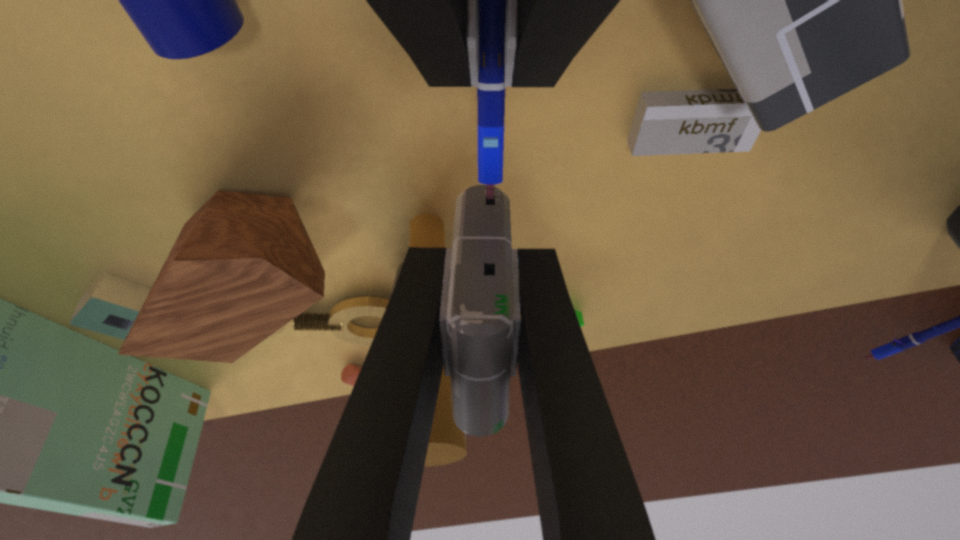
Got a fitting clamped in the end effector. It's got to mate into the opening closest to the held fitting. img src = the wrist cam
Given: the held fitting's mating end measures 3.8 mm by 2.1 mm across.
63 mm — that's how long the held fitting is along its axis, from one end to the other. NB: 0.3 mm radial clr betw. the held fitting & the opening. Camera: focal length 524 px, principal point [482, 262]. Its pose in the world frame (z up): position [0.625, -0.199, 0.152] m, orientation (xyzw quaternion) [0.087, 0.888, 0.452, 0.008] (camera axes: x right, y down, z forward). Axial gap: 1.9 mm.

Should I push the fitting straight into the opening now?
Yes. It's lined up and straight, so push it straight in.
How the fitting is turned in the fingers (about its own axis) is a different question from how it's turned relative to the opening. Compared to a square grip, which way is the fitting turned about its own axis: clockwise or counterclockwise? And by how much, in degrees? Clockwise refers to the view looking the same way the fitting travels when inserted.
Can't tell exactly from this view: probably between 17 degrees clockwise and 13 degrees counterclockwise. A closer look or another angle would help.
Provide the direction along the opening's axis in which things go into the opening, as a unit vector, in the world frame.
[0.17, 0.96, 0.22]
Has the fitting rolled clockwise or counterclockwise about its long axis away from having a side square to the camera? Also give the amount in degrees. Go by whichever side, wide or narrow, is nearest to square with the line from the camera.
Unclear from this view: probably between 15 degrees clockwise and 16 degrees counterclockwise. I'd look again from closer, or from another side.
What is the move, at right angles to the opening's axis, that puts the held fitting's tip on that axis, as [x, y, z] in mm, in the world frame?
[0.0, 0.0, 0.0]
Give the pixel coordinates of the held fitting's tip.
[490, 194]
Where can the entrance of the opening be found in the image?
[490, 200]
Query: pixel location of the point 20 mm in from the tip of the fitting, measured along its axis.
[490, 127]
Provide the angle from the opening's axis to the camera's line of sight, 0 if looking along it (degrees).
56
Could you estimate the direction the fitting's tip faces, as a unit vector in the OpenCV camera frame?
[0.00, 0.75, 0.66]
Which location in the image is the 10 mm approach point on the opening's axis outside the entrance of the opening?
[490, 168]
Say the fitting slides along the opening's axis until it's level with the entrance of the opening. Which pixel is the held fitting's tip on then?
[490, 200]
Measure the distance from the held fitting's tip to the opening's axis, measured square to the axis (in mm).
0
